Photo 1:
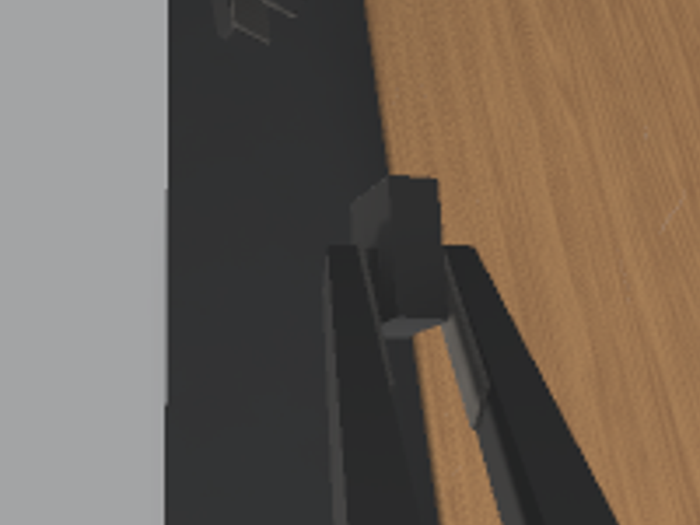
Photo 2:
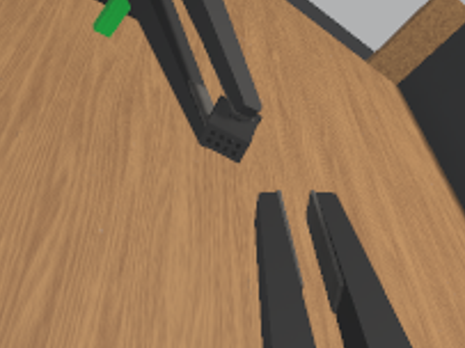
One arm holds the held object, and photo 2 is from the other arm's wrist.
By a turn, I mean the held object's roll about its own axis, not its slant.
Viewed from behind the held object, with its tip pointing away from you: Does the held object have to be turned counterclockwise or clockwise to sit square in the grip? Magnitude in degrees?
13° counterclockwise

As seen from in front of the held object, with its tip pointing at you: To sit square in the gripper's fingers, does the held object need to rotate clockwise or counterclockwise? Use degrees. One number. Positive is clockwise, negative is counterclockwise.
13

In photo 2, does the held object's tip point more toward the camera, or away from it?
toward

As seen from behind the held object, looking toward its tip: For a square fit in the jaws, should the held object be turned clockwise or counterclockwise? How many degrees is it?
13° counterclockwise
